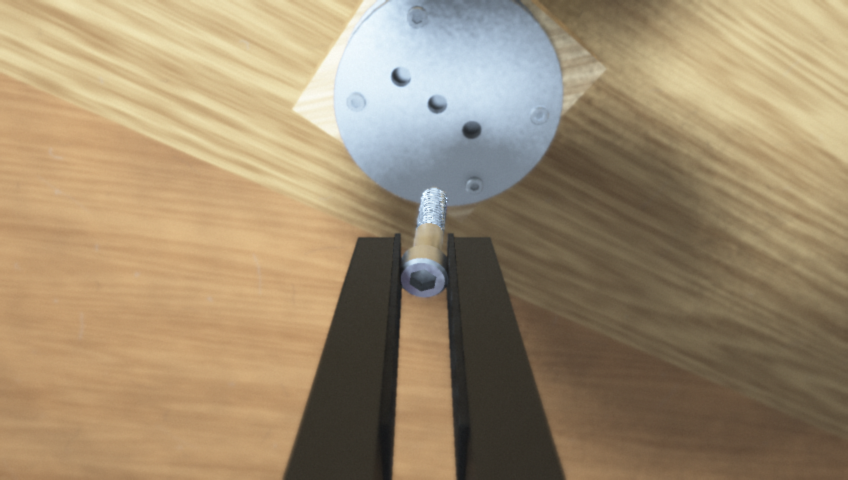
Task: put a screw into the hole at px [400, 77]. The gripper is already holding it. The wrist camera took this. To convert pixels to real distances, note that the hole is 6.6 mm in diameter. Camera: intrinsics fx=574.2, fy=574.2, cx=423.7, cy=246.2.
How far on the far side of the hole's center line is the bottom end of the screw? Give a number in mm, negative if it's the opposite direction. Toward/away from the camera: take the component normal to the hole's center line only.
-5.8

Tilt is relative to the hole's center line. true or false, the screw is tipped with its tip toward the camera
true

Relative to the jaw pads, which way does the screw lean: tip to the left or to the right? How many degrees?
right, 5°

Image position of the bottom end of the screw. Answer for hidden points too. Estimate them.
(434, 198)

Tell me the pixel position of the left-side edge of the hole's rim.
(390, 76)

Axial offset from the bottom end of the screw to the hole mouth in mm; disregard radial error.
88.4 mm

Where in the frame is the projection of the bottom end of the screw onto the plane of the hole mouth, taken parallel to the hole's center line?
(430, 60)

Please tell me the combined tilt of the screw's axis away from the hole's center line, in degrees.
5°
